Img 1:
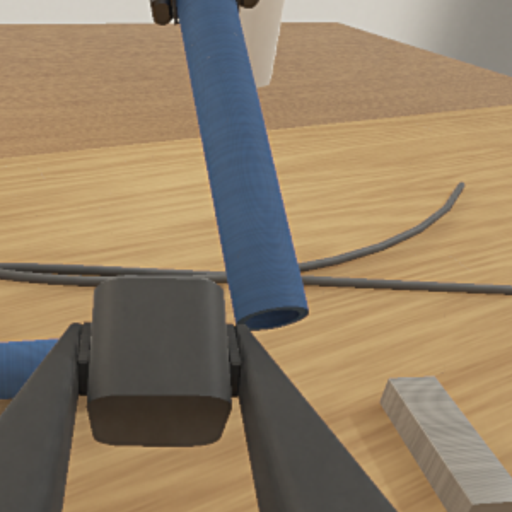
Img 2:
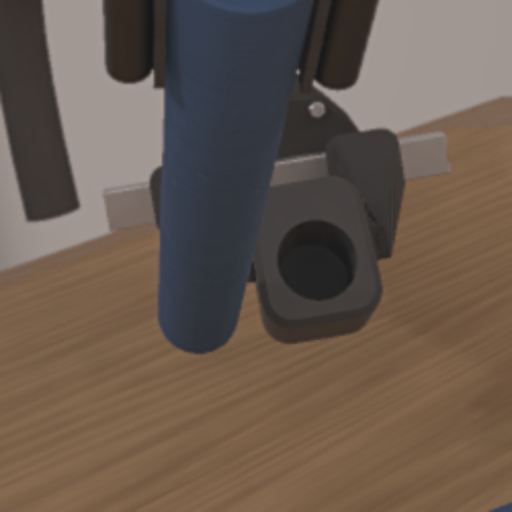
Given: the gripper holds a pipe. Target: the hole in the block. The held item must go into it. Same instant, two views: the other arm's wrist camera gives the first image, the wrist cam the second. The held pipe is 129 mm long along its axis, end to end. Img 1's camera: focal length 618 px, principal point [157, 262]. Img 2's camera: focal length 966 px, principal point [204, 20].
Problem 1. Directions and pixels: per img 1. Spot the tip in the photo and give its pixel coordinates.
[272, 319]

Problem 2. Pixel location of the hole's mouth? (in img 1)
[156, 314]

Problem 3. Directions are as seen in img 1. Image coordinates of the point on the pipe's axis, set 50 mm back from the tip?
[237, 151]

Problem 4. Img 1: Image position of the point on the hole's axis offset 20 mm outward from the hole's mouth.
[156, 244]

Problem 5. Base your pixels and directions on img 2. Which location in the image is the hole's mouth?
[317, 259]

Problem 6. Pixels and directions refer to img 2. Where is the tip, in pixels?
[198, 312]

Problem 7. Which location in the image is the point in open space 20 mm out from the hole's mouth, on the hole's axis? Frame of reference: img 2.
[321, 239]

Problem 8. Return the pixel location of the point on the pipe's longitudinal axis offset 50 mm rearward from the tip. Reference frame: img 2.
[210, 221]

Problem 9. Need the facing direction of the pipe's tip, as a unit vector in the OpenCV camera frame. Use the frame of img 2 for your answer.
[-0.05, 0.59, 0.81]

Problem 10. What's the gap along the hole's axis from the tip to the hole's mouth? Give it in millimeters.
3.1 mm

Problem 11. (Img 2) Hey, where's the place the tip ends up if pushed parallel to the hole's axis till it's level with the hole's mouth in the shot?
[198, 315]

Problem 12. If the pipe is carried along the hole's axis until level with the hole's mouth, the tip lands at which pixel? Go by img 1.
[273, 330]

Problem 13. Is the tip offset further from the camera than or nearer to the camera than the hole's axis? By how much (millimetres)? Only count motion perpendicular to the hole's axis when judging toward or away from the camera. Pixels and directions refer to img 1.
further, 11.7 mm

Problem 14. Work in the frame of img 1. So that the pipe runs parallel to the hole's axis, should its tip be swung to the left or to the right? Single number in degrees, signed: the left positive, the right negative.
6

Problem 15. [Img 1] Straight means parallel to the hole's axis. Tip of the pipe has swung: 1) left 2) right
2

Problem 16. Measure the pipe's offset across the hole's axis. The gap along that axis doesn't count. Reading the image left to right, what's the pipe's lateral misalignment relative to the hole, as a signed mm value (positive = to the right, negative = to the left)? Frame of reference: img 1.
+28.1 mm

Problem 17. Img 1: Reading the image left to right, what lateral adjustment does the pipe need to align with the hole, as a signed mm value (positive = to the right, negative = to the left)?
-28.1 mm

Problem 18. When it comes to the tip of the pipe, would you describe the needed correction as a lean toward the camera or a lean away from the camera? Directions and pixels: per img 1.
Toward

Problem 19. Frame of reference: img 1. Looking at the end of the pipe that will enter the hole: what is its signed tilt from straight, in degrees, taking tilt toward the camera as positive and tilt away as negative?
-10°

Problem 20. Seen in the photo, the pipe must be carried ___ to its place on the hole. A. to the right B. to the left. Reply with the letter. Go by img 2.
A

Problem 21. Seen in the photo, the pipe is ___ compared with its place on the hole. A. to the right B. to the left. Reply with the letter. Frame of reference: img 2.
B

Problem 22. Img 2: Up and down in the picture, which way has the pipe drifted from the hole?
Down

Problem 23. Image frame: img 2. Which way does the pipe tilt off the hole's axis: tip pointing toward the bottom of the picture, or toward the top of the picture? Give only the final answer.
down

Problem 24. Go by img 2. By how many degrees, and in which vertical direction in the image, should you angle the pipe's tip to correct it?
10° up

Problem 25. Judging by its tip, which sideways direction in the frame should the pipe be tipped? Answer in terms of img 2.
Right

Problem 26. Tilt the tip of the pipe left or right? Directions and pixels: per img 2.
Right
